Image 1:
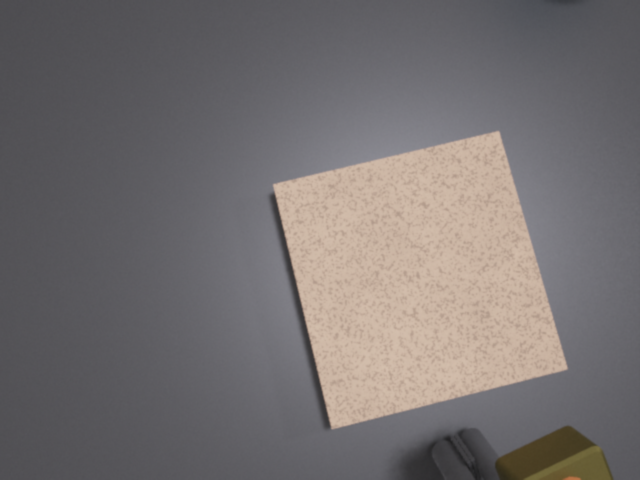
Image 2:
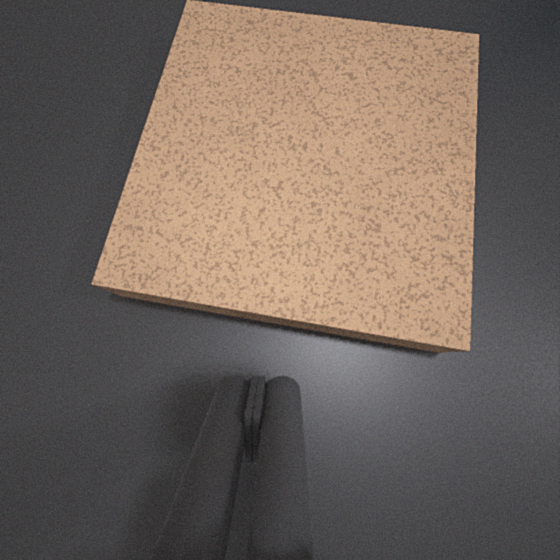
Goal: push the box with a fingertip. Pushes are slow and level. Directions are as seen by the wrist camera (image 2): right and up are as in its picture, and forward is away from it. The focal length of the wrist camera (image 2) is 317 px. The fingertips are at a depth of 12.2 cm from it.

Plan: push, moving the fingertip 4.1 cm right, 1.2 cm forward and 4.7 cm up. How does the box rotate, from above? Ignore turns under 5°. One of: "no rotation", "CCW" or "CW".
CCW

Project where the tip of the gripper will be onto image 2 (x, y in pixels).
(356, 274)

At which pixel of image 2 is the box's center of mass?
(303, 162)

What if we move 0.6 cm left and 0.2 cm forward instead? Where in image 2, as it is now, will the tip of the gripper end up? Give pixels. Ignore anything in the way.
(244, 392)
